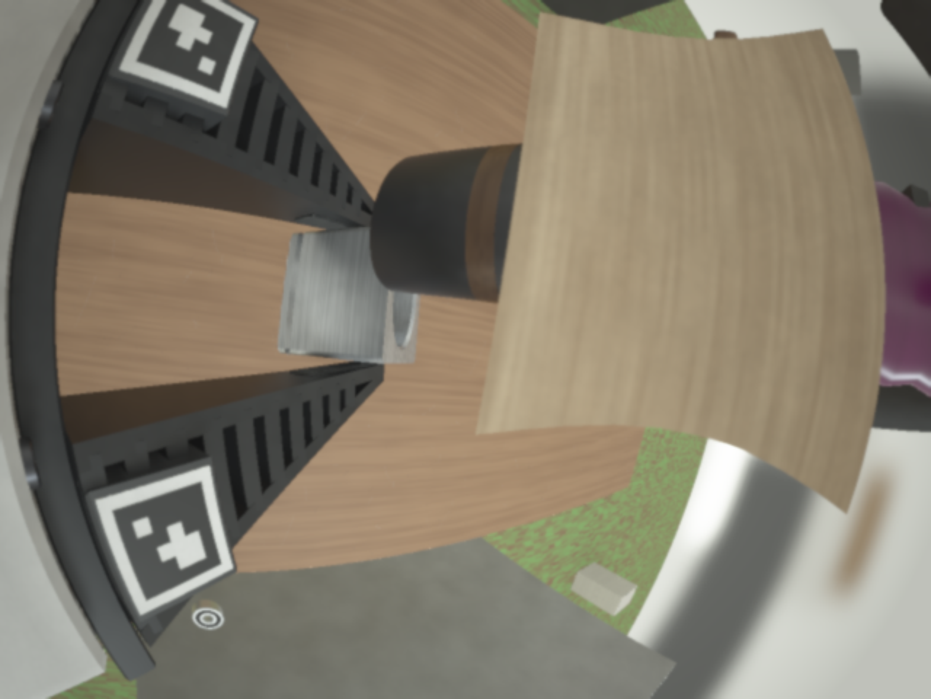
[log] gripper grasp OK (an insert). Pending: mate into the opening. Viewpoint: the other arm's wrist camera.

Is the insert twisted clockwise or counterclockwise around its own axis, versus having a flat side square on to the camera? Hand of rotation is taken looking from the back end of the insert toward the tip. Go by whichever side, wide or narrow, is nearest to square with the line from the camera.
clockwise
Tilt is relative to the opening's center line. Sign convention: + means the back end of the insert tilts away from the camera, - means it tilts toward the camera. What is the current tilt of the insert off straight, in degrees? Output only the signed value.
-19
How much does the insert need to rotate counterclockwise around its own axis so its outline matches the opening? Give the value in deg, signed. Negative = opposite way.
-1
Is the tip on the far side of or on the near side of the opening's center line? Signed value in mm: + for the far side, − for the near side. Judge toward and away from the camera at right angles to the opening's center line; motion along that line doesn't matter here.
-29
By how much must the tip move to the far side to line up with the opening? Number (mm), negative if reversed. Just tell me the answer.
29
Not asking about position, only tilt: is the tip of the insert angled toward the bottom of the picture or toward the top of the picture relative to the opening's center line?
up
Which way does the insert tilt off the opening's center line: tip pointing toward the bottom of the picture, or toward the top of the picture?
up
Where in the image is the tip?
(400, 222)
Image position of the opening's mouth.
(405, 299)
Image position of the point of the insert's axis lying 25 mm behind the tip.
(589, 223)
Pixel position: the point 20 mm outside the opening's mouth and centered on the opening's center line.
(497, 304)
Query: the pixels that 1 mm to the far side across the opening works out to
1.6
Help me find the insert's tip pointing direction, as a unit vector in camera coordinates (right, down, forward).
[-0.86, -0.17, 0.48]
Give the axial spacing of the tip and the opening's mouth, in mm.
9 mm
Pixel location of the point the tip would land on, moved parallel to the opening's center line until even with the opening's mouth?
(340, 225)
